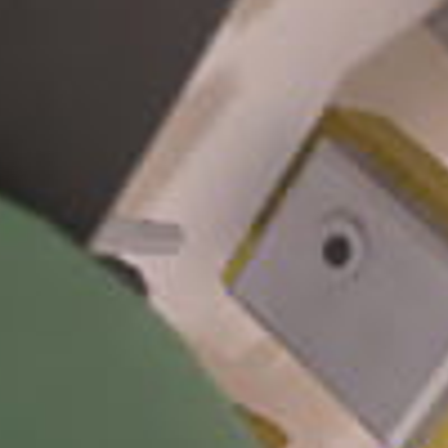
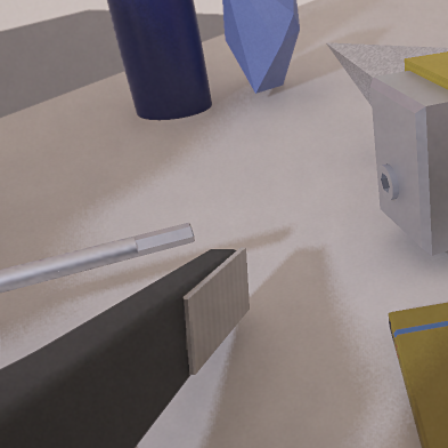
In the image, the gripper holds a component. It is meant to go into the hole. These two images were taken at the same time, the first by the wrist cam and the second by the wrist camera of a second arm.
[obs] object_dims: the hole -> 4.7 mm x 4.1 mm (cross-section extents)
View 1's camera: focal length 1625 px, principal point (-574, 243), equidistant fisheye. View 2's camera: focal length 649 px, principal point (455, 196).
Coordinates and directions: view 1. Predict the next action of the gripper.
It's lined up and straight, so slide it straight in.

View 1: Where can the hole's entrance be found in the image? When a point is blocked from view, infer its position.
(336, 251)

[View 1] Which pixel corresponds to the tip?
(171, 239)

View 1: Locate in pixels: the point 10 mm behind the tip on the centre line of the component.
(119, 235)

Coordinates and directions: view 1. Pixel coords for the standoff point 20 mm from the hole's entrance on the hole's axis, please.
(263, 246)

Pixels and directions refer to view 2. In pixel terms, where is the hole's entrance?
(385, 183)

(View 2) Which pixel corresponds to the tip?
(192, 232)

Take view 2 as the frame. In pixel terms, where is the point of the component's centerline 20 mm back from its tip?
(76, 261)

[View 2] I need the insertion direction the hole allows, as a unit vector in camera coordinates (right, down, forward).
[0.86, -0.24, 0.45]

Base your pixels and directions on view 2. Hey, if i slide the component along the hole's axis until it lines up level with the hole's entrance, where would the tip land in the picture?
(384, 183)

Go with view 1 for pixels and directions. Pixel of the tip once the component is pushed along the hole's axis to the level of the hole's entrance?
(337, 248)
